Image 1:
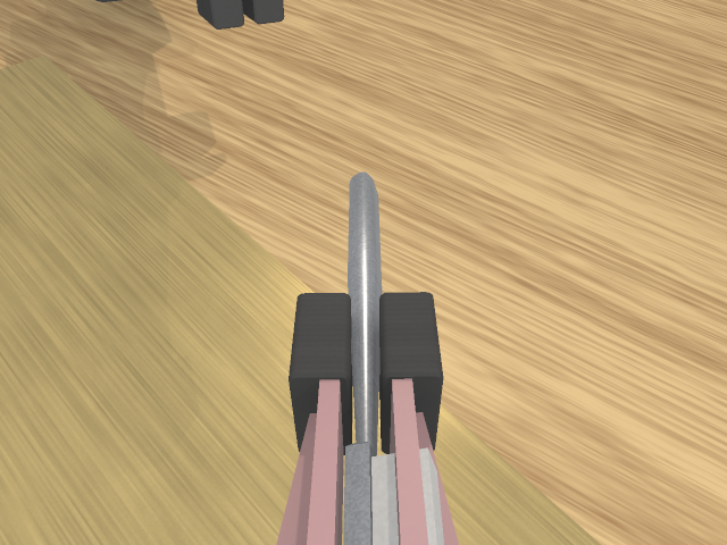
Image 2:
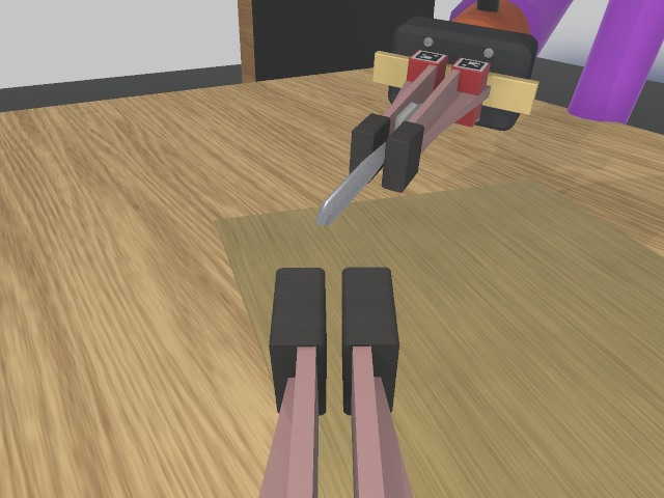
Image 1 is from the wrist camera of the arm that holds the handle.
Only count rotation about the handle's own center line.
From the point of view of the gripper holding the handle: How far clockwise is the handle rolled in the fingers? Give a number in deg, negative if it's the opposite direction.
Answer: -15
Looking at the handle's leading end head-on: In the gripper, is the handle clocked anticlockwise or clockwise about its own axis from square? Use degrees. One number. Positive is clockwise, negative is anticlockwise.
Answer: 15
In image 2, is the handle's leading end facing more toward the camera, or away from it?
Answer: toward
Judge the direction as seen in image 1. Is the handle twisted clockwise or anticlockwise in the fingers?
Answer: anticlockwise
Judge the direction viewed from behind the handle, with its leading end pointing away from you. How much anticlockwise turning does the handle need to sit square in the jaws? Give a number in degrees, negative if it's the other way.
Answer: -15
